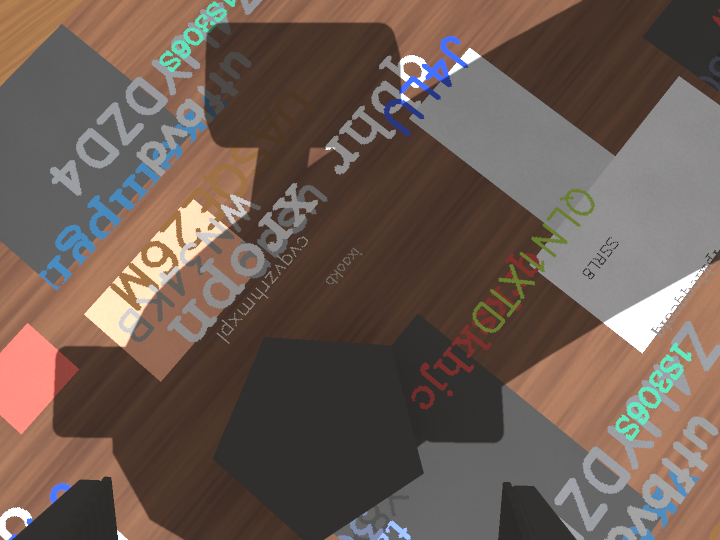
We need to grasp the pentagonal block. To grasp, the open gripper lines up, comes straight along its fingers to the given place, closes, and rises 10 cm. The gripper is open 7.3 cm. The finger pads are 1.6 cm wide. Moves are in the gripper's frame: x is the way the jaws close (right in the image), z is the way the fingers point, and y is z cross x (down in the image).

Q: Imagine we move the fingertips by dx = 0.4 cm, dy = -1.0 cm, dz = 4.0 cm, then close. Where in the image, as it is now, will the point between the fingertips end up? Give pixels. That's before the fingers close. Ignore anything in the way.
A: (339, 375)

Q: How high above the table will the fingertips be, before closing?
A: 2.6 cm

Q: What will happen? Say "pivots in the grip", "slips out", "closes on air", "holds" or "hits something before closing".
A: closes on air

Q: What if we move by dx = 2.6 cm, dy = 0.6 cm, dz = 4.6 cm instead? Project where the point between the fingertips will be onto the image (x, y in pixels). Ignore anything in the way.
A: (420, 422)

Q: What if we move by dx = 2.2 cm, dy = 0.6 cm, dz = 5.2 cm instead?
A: (403, 412)

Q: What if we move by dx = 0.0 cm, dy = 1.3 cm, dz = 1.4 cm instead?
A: (316, 522)

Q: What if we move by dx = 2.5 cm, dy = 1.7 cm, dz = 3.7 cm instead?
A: (420, 481)
